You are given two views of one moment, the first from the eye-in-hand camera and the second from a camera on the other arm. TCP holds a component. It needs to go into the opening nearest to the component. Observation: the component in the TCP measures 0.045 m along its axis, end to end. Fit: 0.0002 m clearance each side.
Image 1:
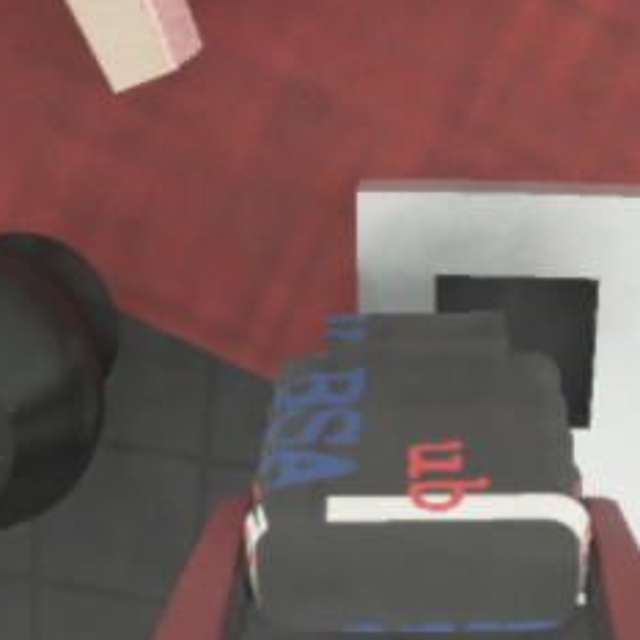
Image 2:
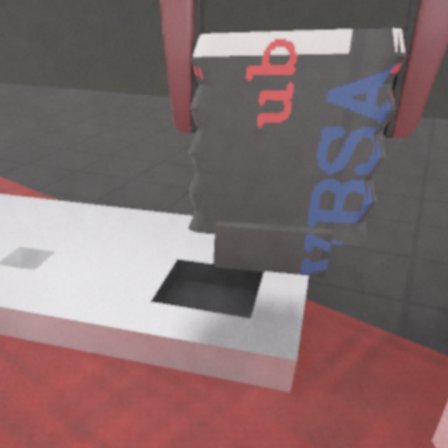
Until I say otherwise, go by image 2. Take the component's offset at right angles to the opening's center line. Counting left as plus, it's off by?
-14.2 mm
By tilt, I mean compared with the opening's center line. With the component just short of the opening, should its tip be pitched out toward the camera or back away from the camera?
Back away from the camera
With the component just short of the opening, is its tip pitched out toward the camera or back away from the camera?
Out toward the camera
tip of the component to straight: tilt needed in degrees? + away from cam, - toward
+7.0°
